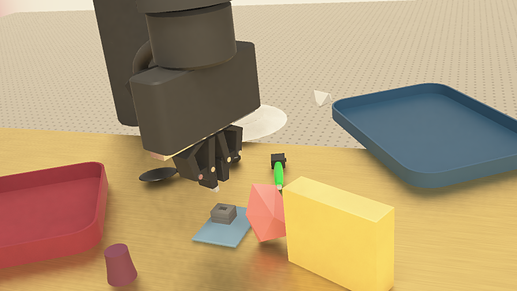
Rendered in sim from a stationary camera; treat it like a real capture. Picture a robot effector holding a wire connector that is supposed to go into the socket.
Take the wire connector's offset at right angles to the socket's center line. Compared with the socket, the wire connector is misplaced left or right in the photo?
Left

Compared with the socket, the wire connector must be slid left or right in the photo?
Right

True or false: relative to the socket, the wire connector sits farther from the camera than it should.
True

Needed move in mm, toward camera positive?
2.8 mm
